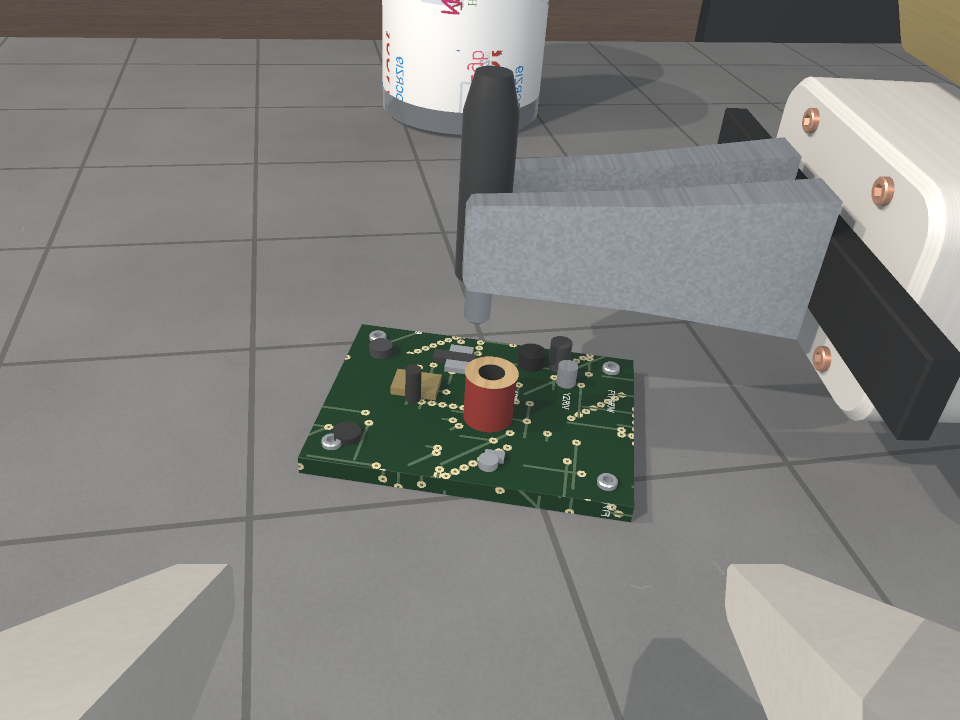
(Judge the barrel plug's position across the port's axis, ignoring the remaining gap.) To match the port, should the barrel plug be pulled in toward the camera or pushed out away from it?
Pulled in
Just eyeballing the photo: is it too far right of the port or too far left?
It's too far left.
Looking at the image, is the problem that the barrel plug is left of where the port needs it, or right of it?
It's left of it.
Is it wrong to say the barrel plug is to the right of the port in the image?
Yes
